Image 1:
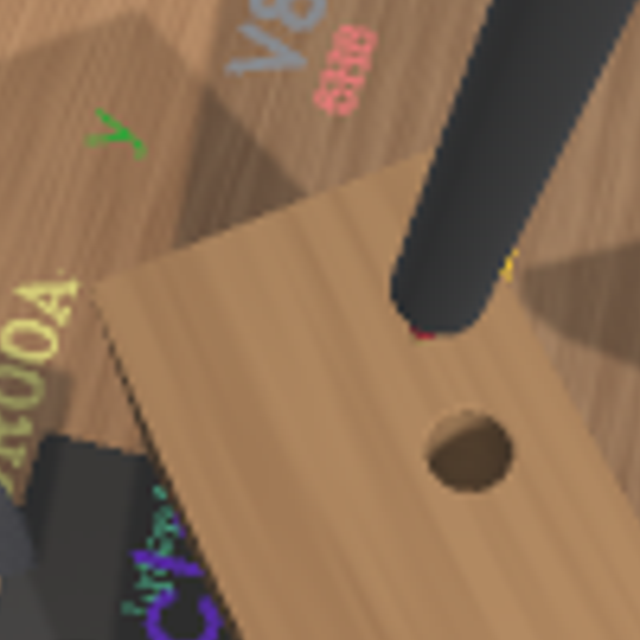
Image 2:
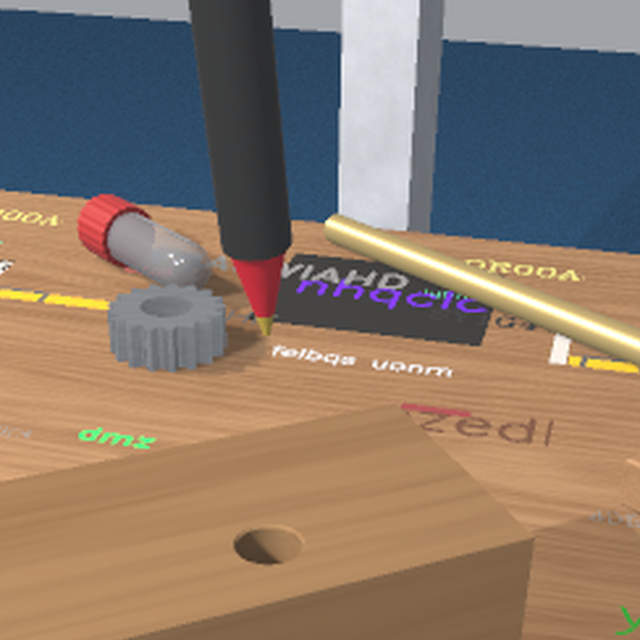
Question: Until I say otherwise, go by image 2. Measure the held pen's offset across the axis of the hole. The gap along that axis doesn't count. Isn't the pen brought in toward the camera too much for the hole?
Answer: No

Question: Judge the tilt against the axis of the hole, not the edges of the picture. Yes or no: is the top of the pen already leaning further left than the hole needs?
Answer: yes

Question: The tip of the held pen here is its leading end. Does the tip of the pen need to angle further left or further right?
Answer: Further left

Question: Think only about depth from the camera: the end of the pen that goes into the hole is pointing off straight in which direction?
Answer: Away from the camera

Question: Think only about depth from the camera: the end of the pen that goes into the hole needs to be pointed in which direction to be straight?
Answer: Toward the camera
